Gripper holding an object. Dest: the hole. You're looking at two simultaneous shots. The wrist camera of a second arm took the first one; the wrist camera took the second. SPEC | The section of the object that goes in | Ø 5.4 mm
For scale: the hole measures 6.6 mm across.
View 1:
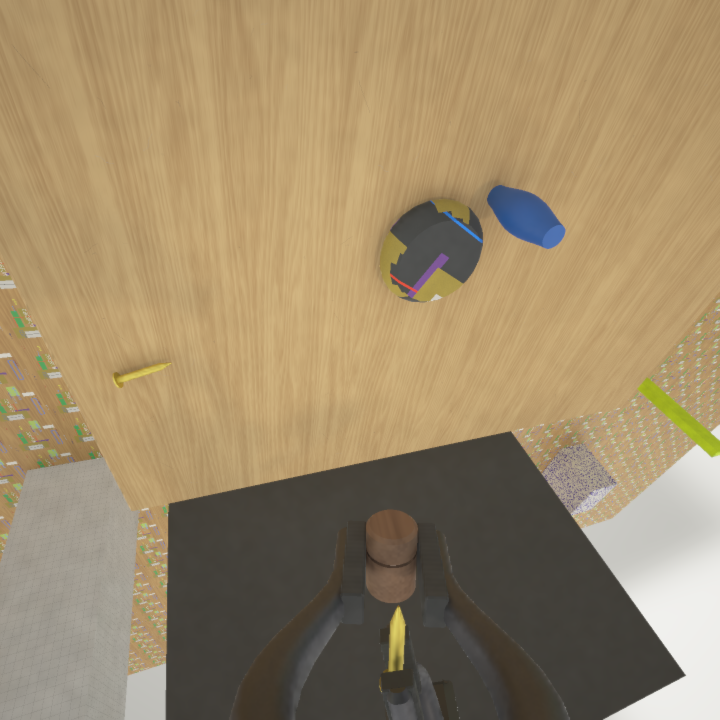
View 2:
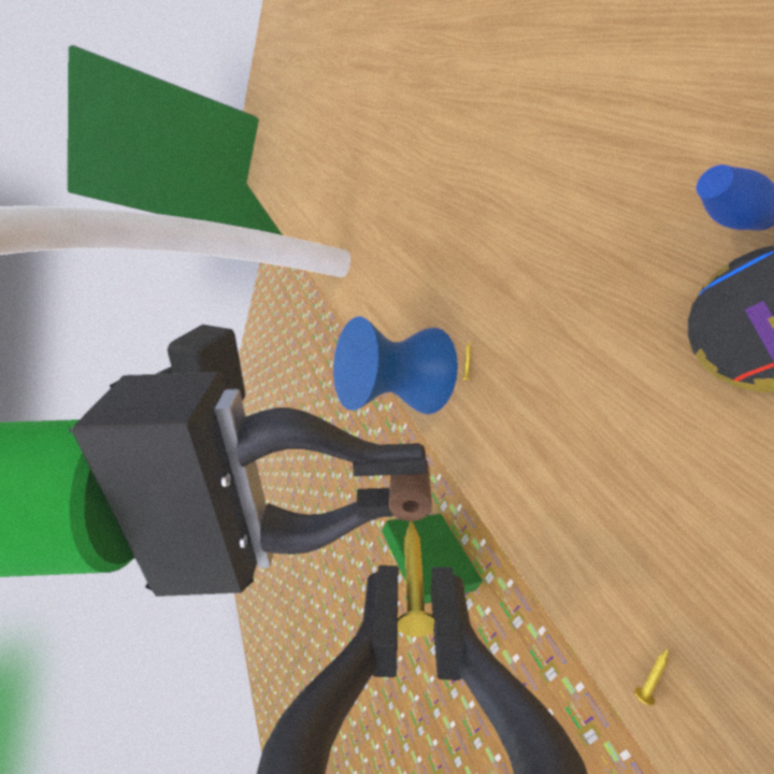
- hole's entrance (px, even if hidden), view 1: (390, 583)
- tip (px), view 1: (398, 606)
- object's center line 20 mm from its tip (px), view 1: (396, 648)
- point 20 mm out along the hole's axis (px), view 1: (389, 628)
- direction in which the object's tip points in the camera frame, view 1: [0.01, -0.95, -0.30]
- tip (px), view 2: (411, 521)
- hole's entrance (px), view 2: (410, 506)
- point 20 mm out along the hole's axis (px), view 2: (411, 549)
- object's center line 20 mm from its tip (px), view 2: (413, 569)
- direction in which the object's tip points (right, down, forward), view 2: [0.00, -0.52, 0.85]
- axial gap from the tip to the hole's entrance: 10.1 mm
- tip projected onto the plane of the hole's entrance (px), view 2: (410, 501)
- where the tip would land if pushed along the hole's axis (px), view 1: (399, 583)
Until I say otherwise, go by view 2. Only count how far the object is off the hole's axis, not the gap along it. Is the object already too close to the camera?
Yes
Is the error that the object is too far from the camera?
No
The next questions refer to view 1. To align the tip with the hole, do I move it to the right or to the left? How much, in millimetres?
left, 2.9 mm
